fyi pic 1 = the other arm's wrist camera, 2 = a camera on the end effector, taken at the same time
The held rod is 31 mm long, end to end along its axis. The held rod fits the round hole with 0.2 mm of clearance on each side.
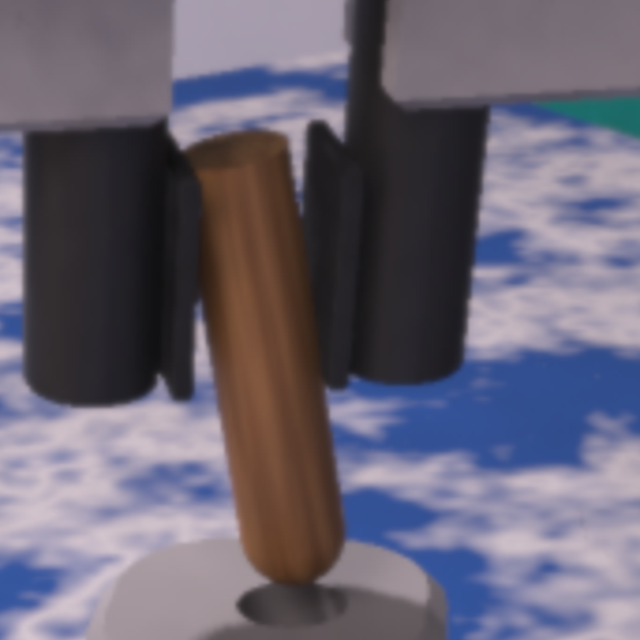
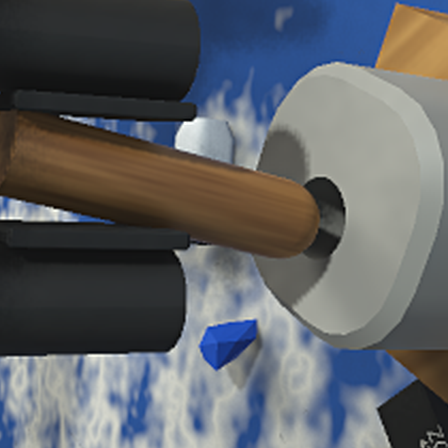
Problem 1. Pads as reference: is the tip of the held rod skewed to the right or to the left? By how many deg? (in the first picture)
Right, 11 degrees

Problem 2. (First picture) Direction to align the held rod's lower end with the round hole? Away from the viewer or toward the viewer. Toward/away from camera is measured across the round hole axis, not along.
Toward

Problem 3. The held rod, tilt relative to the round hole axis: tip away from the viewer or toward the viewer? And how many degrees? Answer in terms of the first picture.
Away, 4 degrees

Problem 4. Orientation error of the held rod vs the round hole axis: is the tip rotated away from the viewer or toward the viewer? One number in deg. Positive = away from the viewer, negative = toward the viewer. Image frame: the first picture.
4

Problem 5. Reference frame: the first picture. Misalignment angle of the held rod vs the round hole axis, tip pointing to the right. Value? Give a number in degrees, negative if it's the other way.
8

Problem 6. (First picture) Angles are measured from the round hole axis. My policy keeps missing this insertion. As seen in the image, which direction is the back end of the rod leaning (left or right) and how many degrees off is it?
Left, 8 degrees

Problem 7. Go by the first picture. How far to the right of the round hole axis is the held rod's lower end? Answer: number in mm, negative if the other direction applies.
0.6
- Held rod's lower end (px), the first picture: [300, 578]
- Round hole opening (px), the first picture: [292, 604]
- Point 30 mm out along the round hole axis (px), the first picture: [287, 176]
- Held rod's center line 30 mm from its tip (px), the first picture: [234, 164]
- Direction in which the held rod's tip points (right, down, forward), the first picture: [0.19, 0.85, 0.49]
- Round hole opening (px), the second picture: [318, 218]
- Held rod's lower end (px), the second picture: [309, 226]
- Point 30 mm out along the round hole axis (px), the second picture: [20, 196]
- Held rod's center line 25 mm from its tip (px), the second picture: [66, 165]
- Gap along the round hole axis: 1.5 mm
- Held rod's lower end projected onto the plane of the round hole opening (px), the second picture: [322, 227]
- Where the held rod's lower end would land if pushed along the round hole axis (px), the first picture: [300, 598]

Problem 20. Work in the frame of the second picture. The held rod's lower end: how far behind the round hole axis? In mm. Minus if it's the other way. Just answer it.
-0.7
